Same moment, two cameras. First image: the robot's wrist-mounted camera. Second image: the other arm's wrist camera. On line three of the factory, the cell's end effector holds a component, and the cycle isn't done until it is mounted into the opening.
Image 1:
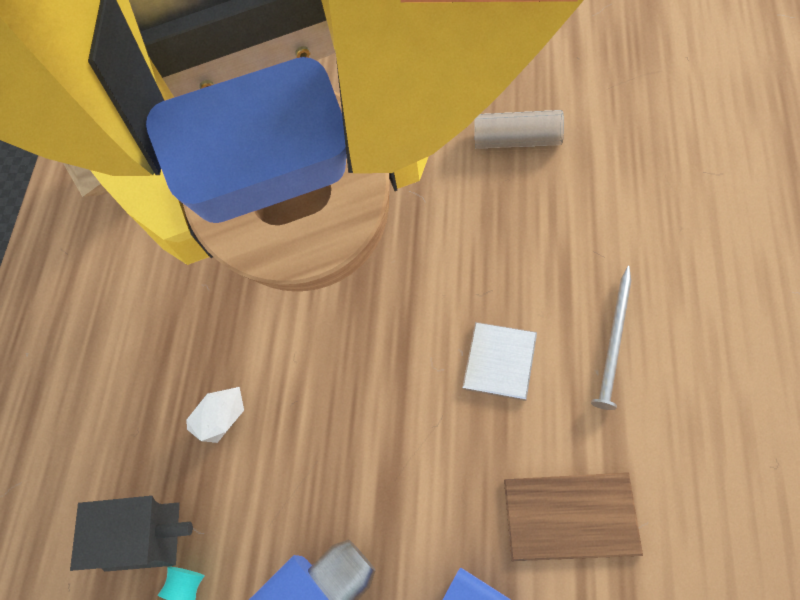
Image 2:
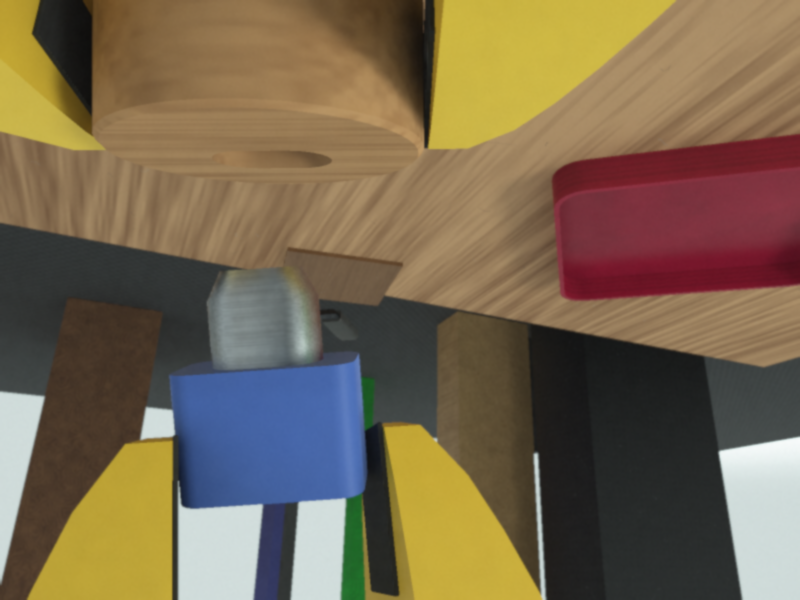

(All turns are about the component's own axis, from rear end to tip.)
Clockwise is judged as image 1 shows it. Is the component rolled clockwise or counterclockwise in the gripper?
counterclockwise
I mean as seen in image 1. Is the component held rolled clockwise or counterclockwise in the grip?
counterclockwise
